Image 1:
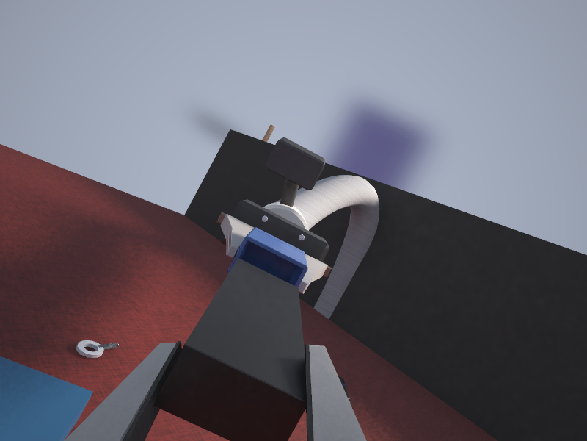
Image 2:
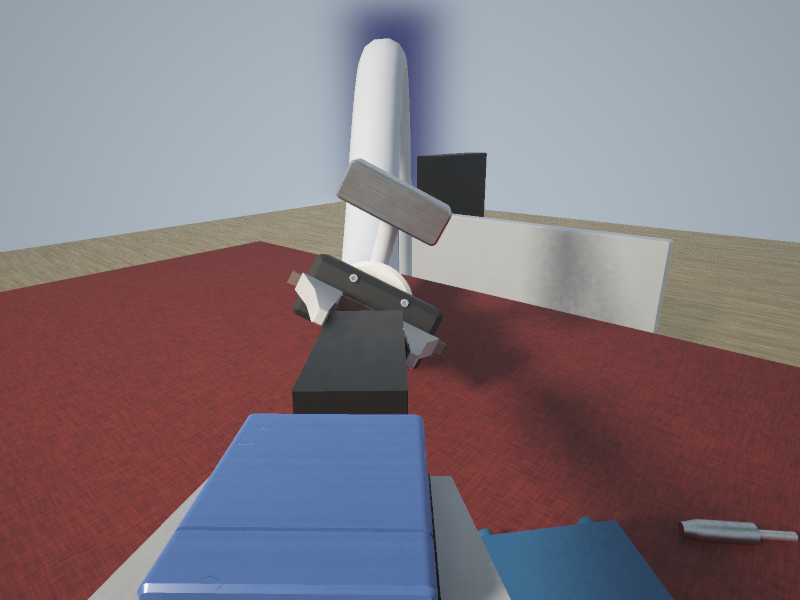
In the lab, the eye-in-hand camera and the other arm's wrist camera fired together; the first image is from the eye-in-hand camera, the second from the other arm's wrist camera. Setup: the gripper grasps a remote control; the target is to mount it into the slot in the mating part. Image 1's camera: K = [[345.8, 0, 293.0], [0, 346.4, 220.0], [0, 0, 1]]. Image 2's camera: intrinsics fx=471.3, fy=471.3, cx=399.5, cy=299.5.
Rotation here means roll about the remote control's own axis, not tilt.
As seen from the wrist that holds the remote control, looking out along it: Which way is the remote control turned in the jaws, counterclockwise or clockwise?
Clockwise
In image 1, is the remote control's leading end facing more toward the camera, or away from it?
Away
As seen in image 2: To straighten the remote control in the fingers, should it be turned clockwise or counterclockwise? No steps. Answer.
Clockwise
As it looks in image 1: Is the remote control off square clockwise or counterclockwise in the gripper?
Clockwise
